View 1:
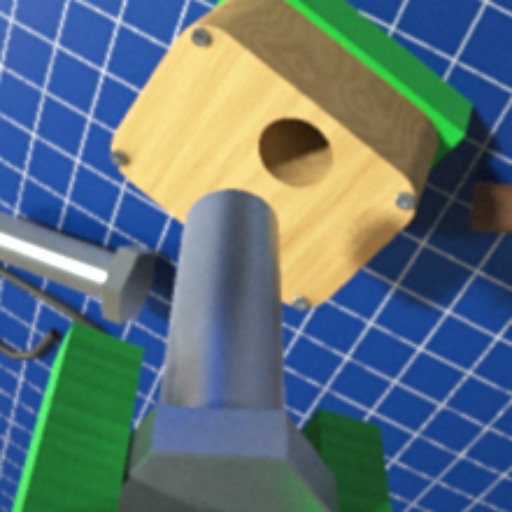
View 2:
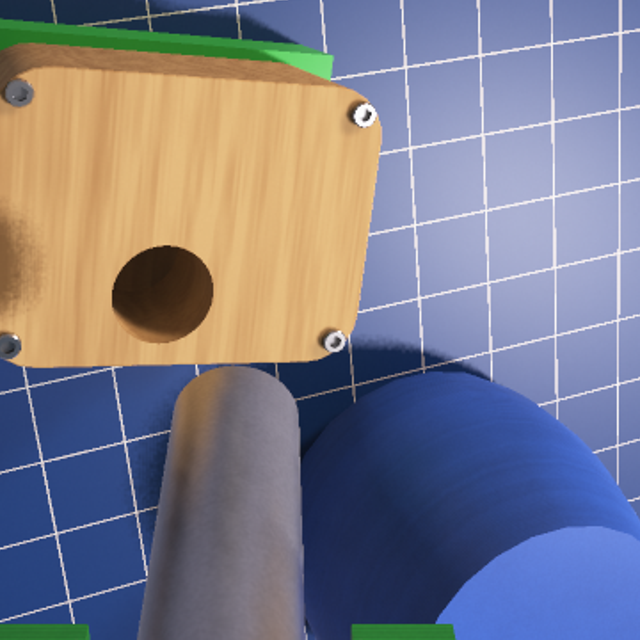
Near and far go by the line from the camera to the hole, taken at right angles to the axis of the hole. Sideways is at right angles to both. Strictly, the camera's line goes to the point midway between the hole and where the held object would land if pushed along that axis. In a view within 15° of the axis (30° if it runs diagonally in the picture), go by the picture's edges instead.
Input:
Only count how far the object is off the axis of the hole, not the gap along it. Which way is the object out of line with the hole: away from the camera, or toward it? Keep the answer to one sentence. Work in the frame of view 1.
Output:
It is out of line toward the camera.
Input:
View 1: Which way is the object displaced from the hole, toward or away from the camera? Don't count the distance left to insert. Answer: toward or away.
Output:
toward
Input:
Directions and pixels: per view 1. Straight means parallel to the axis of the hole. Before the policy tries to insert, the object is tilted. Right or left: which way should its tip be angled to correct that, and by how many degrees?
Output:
Right, 18 degrees
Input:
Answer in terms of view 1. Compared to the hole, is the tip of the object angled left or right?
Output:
Left.
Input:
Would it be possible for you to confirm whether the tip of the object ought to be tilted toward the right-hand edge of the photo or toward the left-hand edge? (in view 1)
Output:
It ought to be tilted toward the right-hand edge.
